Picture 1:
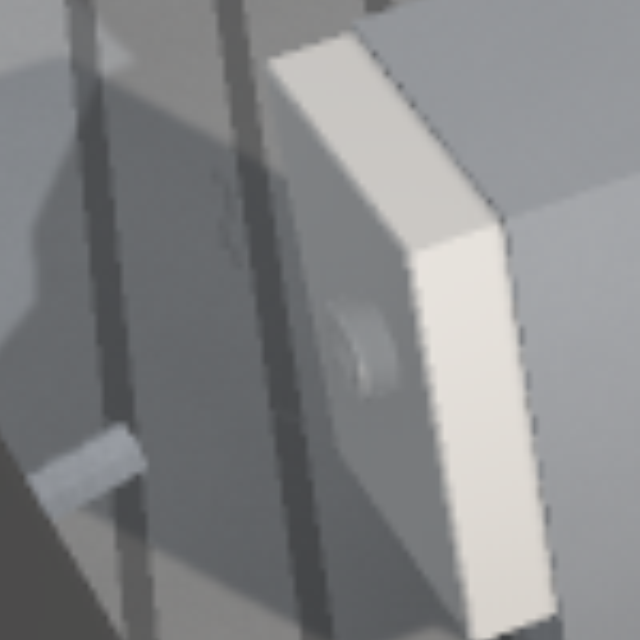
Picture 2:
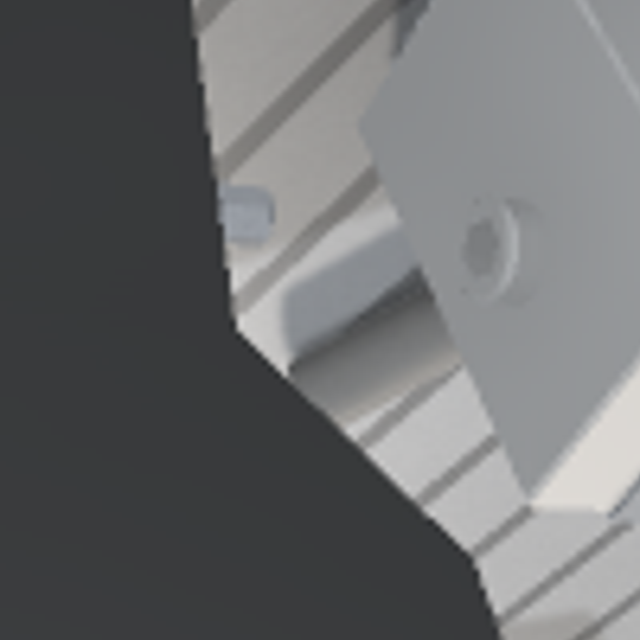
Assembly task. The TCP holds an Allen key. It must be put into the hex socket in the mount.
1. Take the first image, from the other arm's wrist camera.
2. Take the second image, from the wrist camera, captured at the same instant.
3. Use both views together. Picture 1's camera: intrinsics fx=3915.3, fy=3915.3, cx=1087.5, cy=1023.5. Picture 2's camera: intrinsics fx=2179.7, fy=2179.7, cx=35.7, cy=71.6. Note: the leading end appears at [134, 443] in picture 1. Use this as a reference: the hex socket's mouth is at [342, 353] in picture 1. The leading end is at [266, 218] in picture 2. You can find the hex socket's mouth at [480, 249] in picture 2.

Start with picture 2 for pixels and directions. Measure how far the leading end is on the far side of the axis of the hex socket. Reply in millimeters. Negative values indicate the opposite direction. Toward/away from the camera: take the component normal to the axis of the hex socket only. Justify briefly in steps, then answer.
Picture 2: leading end at [266, 218], hex socket at [480, 249]
Picture 1: leading end at [134, 443], hex socket at [342, 353]
Let g be the gap along the axis, d the offset away from picture 2's camera, and s the offset downward in picture 2
s ≈ -0.5 mm
In picture 2 it looks 13.0 mm out along the axis: 0.82 g + 0.57 d = 13.0
In picture 1 it looks 1.0 mm across the axis (down is positive): 1.0 d - 0.06 s = 1.0
Solving: g = 15.2 mm, d = 1.0 mm
Final answer: 1.0
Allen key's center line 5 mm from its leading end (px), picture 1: [68, 480]
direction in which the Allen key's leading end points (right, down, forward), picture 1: [0.80, -0.53, 0.29]
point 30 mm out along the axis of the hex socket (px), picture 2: [52, 204]
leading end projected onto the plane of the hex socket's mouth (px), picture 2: [473, 240]
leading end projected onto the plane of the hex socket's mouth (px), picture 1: [346, 368]
